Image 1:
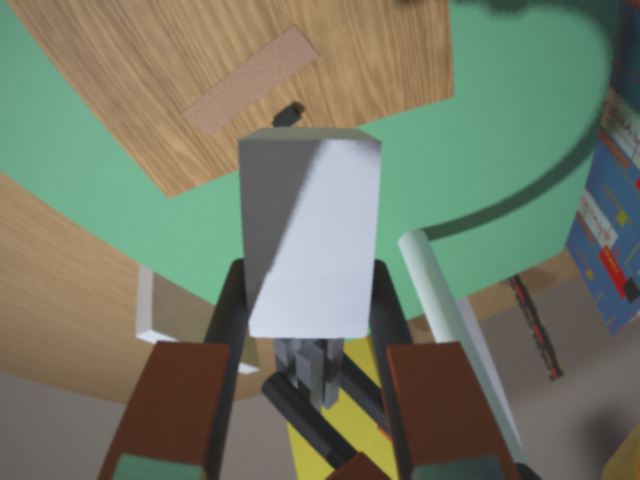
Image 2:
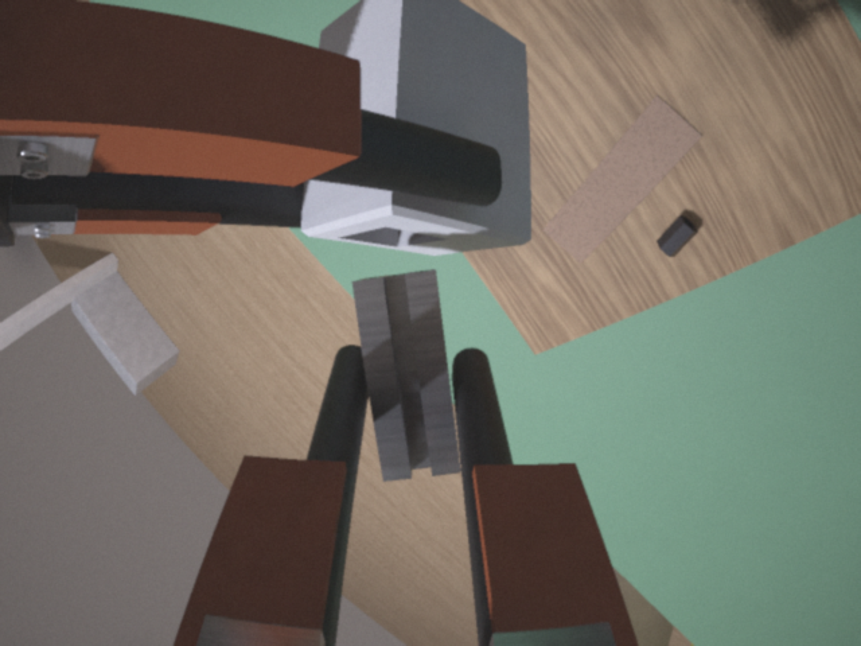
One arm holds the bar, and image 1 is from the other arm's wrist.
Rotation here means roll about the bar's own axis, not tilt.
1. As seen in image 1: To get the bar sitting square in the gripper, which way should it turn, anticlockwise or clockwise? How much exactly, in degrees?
1 degree anticlockwise
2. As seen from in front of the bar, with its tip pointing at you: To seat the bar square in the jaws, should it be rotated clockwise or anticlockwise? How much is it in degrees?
1 degree anticlockwise
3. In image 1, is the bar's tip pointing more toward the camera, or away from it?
toward
